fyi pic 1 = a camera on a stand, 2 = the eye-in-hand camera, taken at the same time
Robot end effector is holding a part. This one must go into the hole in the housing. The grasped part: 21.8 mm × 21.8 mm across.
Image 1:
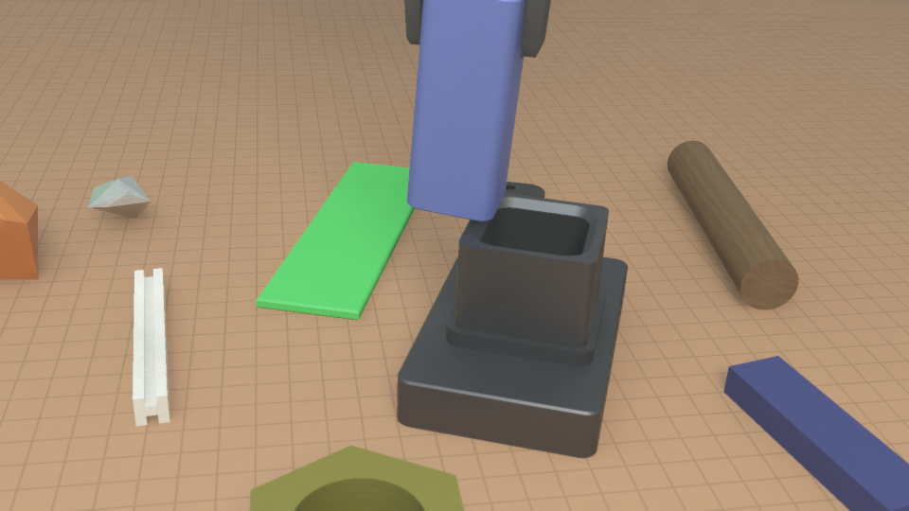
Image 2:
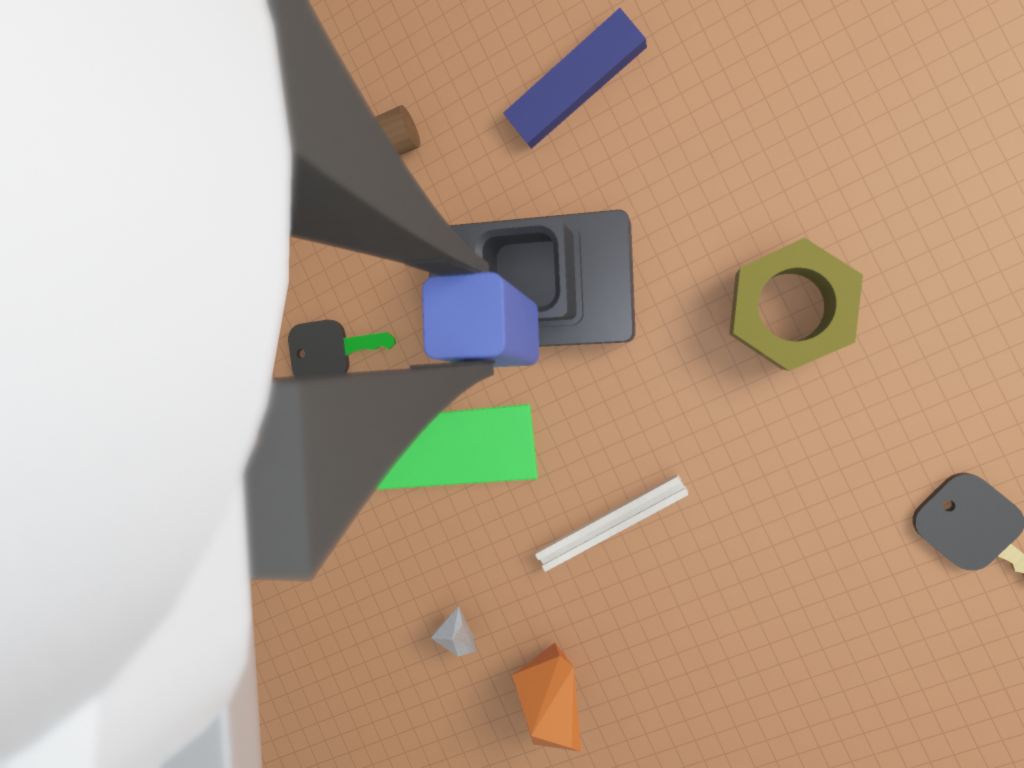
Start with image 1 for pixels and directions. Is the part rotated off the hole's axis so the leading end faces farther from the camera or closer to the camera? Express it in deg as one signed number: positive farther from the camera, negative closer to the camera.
2

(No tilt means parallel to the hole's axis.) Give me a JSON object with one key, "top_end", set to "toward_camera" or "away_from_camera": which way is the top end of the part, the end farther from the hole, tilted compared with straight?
{"top_end": "toward_camera"}

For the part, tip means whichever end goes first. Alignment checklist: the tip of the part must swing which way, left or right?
right

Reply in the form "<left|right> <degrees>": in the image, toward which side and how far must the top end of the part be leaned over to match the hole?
left 3

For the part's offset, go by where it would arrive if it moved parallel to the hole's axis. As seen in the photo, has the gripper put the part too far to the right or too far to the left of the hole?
It has put it too far to the left.

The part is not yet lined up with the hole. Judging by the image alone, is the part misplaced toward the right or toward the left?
Toward the left

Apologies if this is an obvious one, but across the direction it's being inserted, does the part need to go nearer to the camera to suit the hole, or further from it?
nearer

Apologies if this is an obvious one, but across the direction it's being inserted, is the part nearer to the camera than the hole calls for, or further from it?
further
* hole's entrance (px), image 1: x=536, y=224
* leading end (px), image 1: x=457, y=196
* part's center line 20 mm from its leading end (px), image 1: x=465, y=123
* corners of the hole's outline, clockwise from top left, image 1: x=497, y=198, x=592, y=211, x=580, y=254, x=476, y=239
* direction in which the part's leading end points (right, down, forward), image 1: [-0.10, 0.86, 0.50]
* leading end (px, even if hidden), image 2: x=506, y=334
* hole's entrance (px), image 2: x=517, y=270
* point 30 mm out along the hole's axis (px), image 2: x=494, y=259
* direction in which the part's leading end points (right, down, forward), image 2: [0.20, 0.02, 0.98]
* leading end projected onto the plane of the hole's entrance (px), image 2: x=508, y=334
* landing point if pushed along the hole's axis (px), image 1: x=456, y=206

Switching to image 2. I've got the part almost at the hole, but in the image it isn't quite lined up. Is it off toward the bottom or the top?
bottom

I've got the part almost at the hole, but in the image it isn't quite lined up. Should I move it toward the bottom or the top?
top

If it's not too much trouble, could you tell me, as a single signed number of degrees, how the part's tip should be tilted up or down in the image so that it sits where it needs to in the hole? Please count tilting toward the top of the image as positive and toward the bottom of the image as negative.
+4°

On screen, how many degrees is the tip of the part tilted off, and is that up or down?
4°, down
